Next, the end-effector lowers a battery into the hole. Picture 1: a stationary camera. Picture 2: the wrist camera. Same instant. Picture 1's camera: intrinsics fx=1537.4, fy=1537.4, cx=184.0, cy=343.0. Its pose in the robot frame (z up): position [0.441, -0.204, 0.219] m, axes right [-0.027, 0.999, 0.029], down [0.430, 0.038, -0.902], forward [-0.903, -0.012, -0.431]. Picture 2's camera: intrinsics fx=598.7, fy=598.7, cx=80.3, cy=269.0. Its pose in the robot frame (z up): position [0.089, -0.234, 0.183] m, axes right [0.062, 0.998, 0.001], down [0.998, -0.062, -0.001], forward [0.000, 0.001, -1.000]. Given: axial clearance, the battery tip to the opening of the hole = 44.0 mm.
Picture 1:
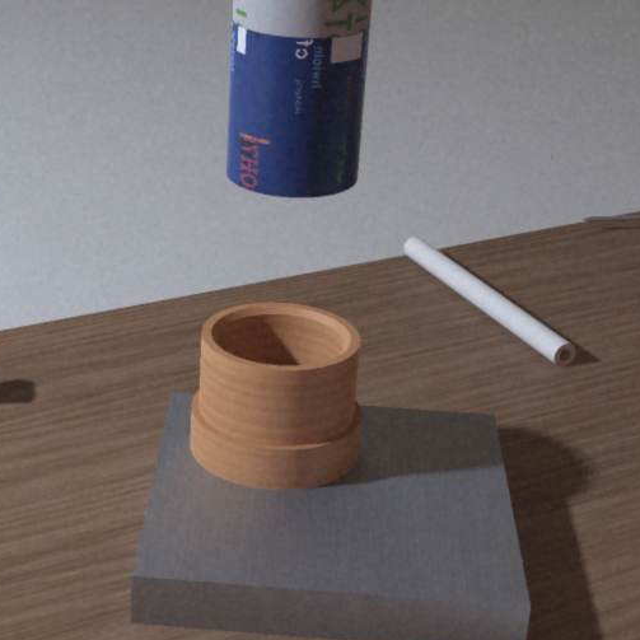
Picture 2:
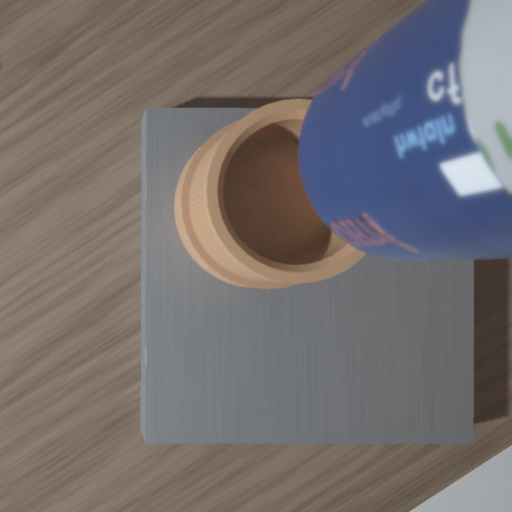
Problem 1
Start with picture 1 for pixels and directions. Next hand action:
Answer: It's lined up and straight, so push it straight in.
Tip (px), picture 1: (291, 176)
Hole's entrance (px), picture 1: (280, 334)
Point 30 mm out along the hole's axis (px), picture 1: (287, 228)
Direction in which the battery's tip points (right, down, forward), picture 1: [-0.03, 0.90, 0.43]
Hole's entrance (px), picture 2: (298, 191)
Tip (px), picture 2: (405, 153)
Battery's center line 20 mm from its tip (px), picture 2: (495, 120)
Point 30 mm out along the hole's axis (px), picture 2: (360, 168)
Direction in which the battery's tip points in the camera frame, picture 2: [0.00, 0.00, 1.00]
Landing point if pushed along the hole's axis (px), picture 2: (299, 191)
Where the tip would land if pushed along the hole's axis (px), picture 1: (281, 334)
